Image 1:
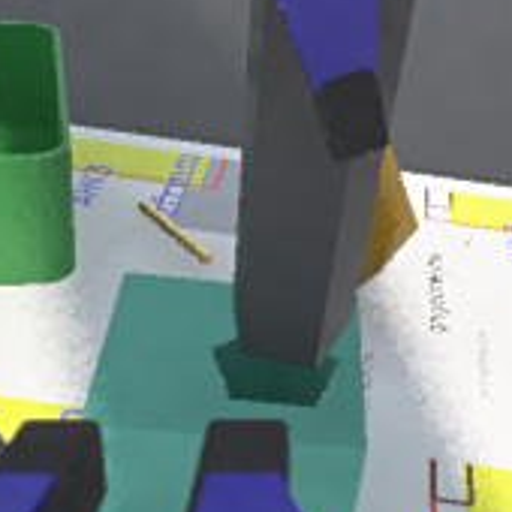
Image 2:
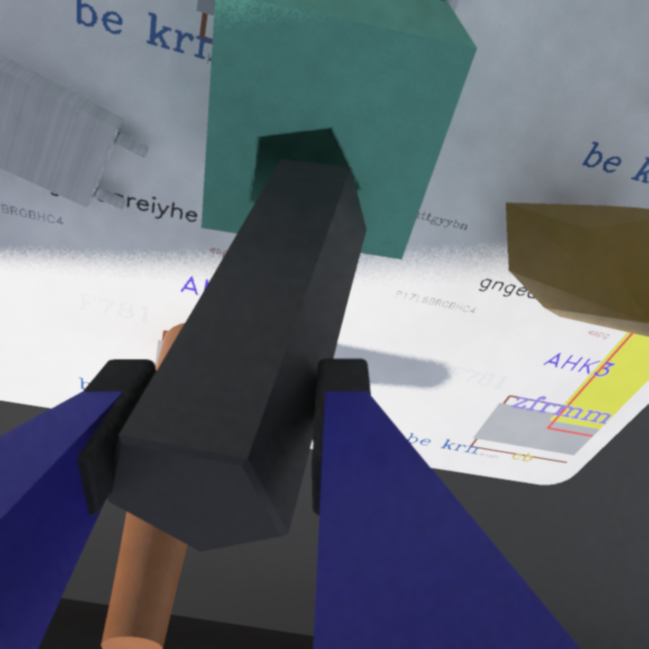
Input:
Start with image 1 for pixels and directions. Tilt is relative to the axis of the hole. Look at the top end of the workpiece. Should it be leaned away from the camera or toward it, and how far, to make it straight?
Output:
Away from the camera, 12 degrees

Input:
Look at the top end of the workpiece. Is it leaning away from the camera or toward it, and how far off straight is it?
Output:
Toward the camera, 12 degrees

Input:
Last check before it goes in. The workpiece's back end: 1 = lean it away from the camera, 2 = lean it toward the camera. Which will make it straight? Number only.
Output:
1

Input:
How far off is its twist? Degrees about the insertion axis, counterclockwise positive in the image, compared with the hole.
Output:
-9

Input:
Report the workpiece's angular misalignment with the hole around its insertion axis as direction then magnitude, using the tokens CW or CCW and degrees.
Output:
CW 9

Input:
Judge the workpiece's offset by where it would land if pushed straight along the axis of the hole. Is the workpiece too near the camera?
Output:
No

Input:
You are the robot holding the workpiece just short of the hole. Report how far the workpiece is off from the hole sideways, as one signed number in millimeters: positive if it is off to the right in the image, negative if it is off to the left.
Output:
+1.7 mm
